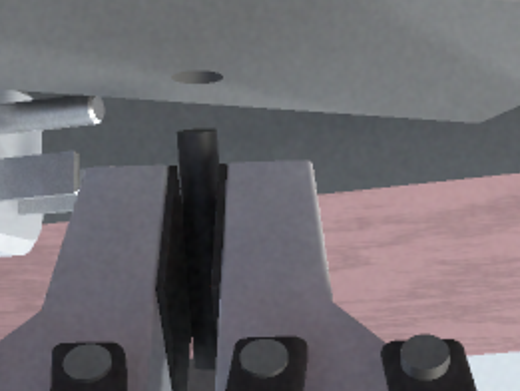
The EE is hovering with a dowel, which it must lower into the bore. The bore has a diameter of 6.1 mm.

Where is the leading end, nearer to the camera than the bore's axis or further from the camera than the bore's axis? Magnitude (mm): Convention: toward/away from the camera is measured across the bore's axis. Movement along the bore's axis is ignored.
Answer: nearer, 2.3 mm
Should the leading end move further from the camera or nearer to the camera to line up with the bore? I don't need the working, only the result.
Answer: further
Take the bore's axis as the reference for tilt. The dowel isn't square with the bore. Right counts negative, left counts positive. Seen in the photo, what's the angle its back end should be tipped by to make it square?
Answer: 2.9°
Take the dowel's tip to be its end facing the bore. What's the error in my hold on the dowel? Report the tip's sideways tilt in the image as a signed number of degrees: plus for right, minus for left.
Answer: -2.9°
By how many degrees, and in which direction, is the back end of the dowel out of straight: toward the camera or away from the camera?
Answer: 18.1°, away from the camera
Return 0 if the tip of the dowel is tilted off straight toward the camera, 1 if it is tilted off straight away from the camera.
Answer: 0
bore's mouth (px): (197, 77)
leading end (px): (196, 130)
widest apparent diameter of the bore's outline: 52 px
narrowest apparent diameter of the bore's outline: 14 px
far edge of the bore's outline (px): (197, 84)
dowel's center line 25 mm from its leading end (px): (211, 341)
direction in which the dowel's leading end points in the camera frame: [-0.05, -0.97, -0.22]
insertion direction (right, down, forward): [-0.03, -1.00, 0.09]
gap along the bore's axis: 6.9 mm
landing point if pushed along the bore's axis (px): (195, 72)
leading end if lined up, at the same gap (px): (198, 135)
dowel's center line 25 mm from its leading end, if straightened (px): (201, 348)
